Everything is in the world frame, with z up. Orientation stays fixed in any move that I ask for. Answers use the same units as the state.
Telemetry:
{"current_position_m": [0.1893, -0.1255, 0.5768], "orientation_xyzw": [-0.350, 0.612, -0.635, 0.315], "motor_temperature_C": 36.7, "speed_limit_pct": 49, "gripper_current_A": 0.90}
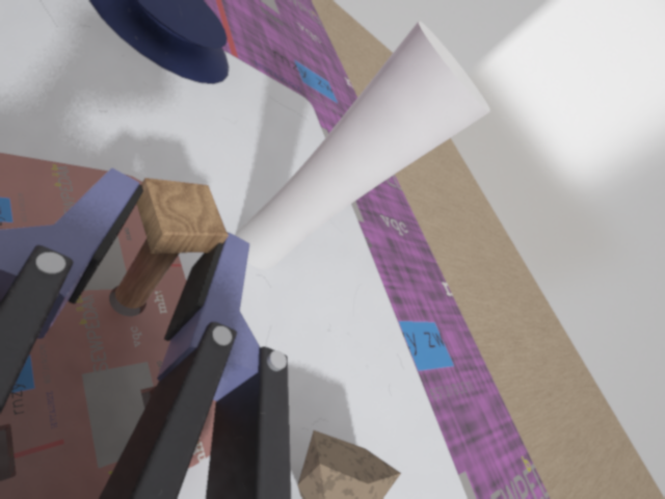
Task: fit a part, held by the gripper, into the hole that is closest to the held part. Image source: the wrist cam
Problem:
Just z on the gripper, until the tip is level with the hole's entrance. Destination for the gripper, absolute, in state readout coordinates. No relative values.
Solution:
[0.1893, -0.1255, 0.5752]
